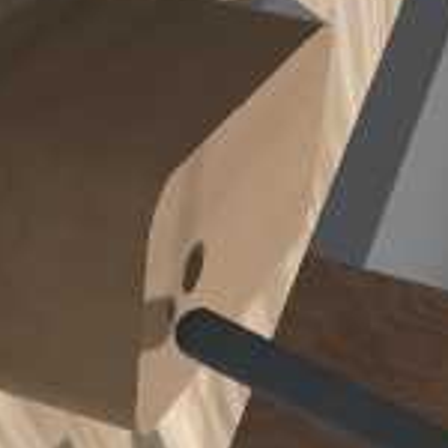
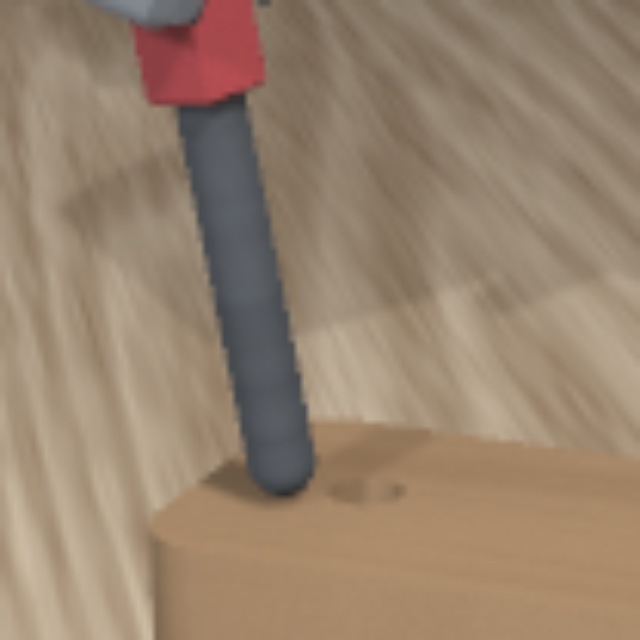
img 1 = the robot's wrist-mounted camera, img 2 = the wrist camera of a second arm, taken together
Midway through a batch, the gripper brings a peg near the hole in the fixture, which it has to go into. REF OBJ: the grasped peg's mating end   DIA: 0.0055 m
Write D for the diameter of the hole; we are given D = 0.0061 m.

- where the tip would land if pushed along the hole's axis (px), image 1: (172, 321)
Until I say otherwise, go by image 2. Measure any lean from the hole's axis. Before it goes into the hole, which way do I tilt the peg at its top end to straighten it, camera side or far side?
Far side
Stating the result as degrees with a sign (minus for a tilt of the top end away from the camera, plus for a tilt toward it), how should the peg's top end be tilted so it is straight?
-6.2°
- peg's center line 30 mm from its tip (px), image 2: (218, 146)
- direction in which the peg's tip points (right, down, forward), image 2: [0.15, 0.90, 0.42]
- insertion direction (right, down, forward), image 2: [0.01, 0.95, 0.31]
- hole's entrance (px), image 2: (367, 491)
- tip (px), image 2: (287, 492)
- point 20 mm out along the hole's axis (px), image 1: (371, 315)
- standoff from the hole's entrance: 0.7 mm
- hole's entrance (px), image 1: (193, 267)
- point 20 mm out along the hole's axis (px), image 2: (362, 253)
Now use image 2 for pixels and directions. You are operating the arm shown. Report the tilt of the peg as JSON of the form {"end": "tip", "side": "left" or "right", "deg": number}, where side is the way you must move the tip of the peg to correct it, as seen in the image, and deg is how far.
{"end": "tip", "side": "left", "deg": 8.6}
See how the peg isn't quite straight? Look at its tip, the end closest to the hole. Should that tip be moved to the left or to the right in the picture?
Left
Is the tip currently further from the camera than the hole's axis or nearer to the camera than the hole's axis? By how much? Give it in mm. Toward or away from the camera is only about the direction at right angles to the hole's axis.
nearer, 1.4 mm
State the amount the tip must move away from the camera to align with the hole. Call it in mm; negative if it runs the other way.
1.4
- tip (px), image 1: (178, 322)
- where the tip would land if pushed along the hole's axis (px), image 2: (288, 500)
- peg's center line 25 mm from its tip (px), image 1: (389, 429)
